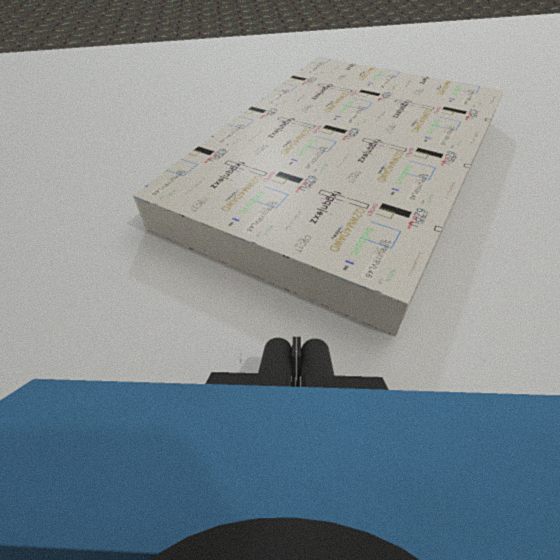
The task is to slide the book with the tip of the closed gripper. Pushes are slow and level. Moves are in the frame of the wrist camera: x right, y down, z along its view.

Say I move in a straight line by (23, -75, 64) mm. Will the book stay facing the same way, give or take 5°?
Yes

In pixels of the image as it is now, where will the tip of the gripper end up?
(333, 193)

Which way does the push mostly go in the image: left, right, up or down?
up

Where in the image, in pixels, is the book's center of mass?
(344, 152)
